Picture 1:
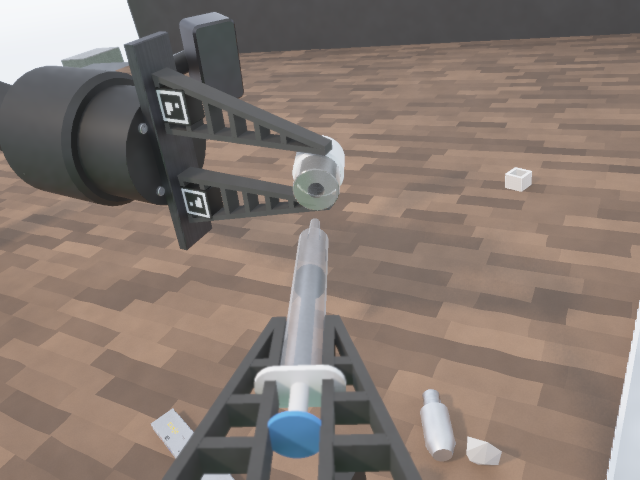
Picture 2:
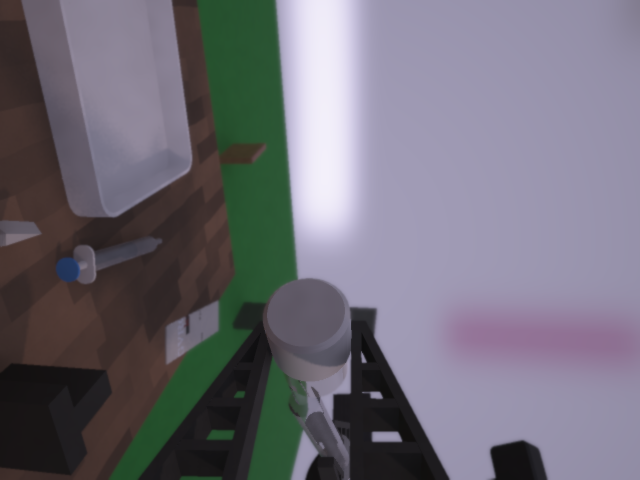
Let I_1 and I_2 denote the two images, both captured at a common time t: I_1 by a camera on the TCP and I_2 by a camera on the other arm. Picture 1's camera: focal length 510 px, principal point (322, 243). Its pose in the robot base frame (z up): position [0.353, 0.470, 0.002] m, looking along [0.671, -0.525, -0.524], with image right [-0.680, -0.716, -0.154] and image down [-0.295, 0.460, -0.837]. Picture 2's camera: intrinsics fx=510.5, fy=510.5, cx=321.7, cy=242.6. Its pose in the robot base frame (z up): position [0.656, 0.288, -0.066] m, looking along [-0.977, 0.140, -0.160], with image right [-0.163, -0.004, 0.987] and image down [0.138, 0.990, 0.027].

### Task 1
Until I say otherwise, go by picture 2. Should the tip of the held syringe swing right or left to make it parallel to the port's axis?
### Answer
right
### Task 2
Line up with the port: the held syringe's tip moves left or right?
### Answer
right
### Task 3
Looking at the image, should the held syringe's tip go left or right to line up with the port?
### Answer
right
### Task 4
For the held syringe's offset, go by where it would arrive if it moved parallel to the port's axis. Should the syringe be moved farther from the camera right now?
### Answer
No
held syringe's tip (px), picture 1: (315, 222)
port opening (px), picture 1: (316, 190)
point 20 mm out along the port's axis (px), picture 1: (312, 215)
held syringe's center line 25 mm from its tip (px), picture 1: (312, 252)
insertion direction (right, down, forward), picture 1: [0.06, -0.57, 0.82]
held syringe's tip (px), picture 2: (294, 384)
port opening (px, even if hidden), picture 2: (315, 366)
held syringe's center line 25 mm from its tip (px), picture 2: (309, 410)
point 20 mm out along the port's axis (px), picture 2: (320, 392)
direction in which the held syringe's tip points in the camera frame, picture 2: [-0.18, -0.60, -0.78]
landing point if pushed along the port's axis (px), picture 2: (290, 366)
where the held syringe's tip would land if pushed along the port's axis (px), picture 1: (317, 206)
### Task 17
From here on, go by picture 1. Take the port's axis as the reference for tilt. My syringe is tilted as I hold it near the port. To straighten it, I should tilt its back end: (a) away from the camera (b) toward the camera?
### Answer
a
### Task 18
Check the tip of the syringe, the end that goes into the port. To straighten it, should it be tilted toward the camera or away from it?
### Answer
Toward the camera
